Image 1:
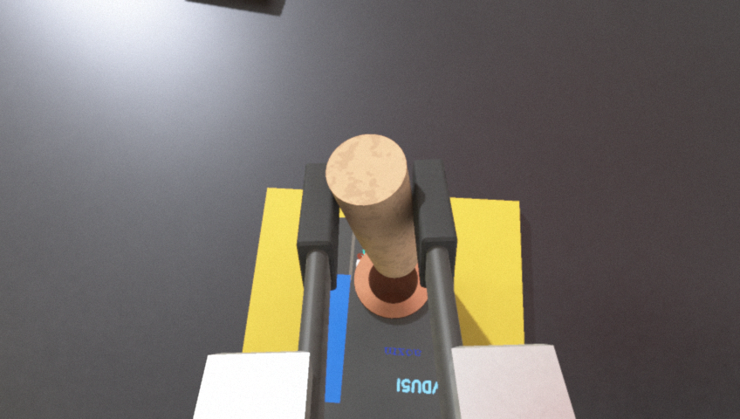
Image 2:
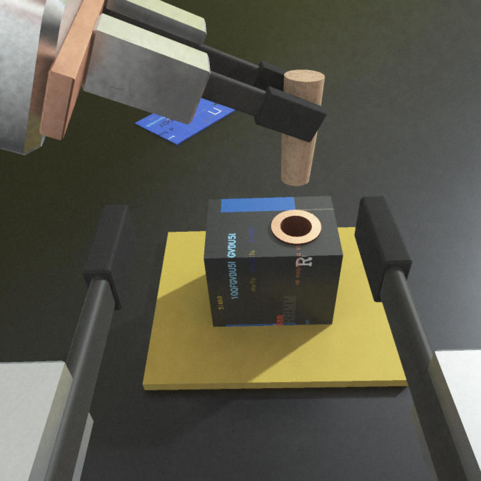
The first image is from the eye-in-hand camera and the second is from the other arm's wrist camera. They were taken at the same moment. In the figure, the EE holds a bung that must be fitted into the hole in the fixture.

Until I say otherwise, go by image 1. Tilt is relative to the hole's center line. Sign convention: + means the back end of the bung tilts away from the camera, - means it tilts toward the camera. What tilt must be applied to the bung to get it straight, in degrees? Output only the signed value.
-3
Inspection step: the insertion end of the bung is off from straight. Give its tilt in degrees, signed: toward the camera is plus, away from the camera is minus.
3°
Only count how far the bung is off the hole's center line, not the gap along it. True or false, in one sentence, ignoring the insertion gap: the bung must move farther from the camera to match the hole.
True, it must move farther from the camera.
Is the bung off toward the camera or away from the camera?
toward the camera
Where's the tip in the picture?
(395, 255)
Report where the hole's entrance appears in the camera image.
(393, 279)
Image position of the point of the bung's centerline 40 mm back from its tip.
(369, 178)
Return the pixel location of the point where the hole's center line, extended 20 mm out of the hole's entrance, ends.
(394, 258)
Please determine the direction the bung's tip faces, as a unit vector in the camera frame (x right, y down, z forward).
[0.16, 0.44, 0.88]
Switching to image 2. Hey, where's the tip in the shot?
(295, 179)
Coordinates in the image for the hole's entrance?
(296, 226)
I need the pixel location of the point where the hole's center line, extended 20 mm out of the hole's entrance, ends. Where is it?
(297, 192)
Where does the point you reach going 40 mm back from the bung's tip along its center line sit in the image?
(303, 85)
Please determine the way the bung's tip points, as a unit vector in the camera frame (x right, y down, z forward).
[-0.01, 0.81, 0.59]
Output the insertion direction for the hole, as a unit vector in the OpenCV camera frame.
[0.04, 0.72, 0.70]
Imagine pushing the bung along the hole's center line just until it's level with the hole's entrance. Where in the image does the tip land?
(292, 226)
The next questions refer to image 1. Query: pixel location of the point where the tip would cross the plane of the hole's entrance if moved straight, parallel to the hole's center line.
(393, 284)
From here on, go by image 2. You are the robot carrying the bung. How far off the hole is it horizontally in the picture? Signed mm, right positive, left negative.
-1.5 mm
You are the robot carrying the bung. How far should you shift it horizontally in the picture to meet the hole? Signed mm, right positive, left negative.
+1.5 mm
